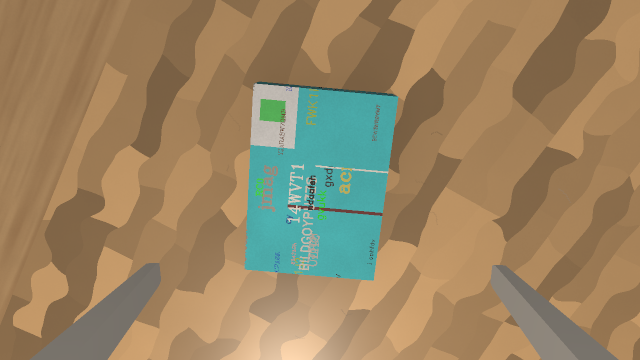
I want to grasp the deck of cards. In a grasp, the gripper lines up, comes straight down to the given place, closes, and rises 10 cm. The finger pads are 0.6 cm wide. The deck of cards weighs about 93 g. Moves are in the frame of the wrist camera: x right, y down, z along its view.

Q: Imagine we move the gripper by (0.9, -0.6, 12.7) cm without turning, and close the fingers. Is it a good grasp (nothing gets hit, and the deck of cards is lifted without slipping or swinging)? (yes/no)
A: no
